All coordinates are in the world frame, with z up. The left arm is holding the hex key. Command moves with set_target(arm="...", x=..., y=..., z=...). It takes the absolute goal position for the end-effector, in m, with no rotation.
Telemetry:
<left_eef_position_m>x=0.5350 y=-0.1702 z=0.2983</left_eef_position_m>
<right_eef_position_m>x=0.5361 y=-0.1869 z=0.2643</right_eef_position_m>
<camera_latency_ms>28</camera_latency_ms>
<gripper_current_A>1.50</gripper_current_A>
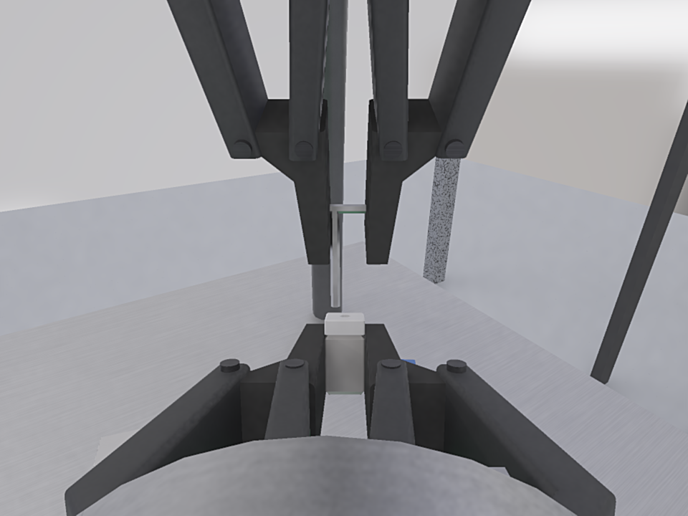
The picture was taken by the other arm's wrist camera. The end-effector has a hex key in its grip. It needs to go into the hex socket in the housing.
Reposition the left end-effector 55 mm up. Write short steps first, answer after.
Now at x=0.5350 y=-0.1702 z=0.2983
Move by x=0.0000 y=0.0000 z=0.0550
x: 0.5350 + 0.0000 = 0.5350
y: -0.1702 + 0.0000 = -0.1702
z: 0.2983 + 0.0550 = 0.3533
Final answer: set_target(arm="left", x=0.5350, y=-0.1702, z=0.3533)
